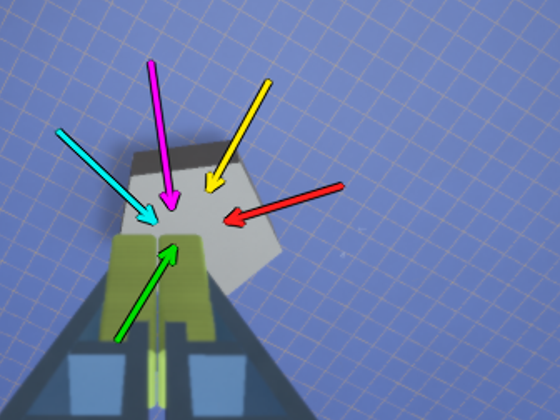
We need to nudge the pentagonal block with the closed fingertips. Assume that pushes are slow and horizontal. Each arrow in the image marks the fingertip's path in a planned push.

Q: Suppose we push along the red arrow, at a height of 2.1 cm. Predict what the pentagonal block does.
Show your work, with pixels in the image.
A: The push goes from (341, 186) to (227, 221).
In the image, it goes mostly left.
The center of mass is at (192, 221). Projected to the push's height, it's at (193, 228).
The push's line passes through the center of mass.
Pushing left, through the center of mass, slides it with almost no turn.
Answer: It slides along with almost no turn.
